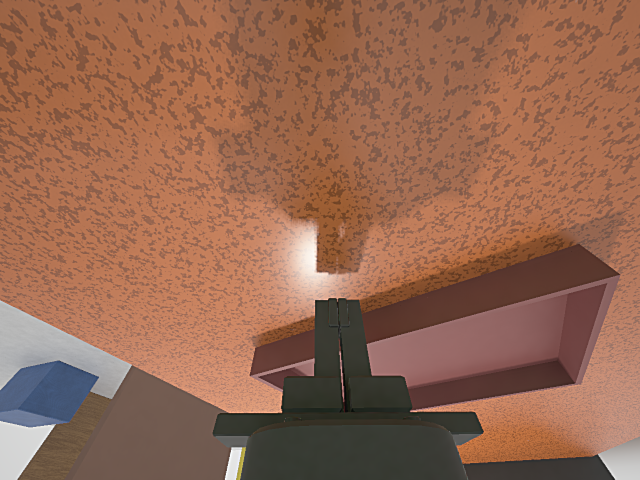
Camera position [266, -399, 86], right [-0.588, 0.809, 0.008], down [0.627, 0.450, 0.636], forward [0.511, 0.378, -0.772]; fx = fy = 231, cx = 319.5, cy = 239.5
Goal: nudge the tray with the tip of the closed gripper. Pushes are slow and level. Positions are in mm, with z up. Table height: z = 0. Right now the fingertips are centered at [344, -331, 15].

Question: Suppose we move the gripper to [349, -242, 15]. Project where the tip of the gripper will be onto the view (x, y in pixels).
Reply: [435, 353]

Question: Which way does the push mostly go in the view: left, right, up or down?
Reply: right

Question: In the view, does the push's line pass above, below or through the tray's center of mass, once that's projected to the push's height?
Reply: Above it

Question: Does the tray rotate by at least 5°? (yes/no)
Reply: yes

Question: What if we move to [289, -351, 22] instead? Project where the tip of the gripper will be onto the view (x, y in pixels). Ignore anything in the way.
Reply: [391, 224]
